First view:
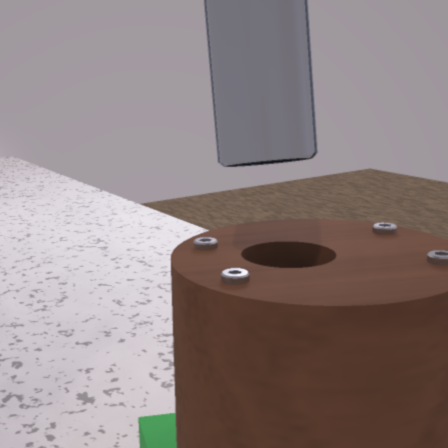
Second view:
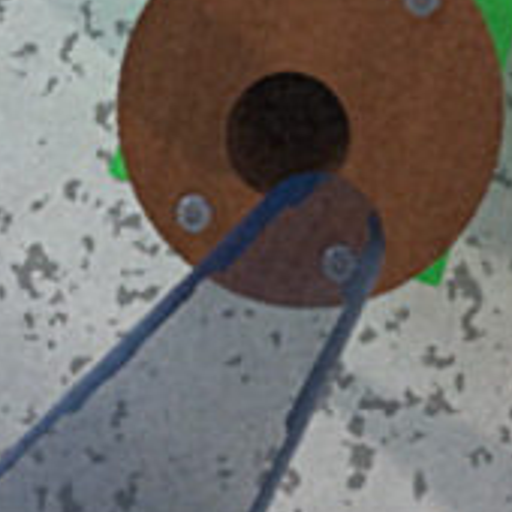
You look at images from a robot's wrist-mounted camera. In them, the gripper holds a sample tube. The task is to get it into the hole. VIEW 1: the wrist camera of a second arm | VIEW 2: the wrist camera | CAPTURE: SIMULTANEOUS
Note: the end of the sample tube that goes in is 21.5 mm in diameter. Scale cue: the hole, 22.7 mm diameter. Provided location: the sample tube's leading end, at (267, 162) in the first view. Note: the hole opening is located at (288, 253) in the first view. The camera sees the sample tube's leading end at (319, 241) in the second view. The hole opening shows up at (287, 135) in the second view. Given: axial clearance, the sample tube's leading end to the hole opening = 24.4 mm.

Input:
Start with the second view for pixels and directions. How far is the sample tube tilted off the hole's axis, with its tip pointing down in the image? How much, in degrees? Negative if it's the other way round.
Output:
0.3
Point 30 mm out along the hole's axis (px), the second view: (271, 174)
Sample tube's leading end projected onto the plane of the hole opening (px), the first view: (266, 269)
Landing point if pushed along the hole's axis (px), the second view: (326, 201)
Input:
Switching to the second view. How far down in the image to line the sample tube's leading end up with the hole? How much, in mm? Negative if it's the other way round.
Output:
-11.4
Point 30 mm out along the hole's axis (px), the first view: (290, 128)
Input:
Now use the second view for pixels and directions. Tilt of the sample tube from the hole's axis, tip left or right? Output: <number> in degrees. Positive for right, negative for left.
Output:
8.4
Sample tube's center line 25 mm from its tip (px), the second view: (282, 293)
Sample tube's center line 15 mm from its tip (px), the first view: (262, 92)
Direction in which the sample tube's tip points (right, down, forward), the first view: [0.10, 0.98, 0.15]
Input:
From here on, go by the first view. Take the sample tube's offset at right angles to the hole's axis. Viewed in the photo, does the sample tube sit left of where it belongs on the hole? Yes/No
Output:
Yes
